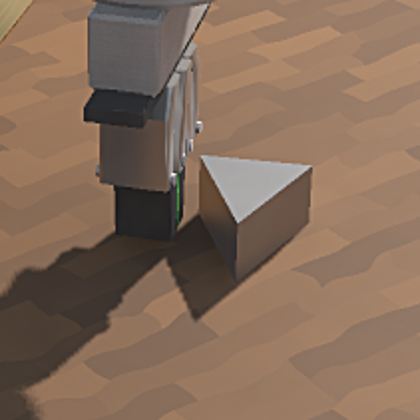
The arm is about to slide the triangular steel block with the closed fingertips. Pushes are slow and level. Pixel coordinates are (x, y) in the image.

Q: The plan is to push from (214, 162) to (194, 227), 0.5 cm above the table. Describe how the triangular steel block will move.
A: It slides, and turns counterclockwise by about 65° (seen from above).

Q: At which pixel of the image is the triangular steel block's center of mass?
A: (248, 209)

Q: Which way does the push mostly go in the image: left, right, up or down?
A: down
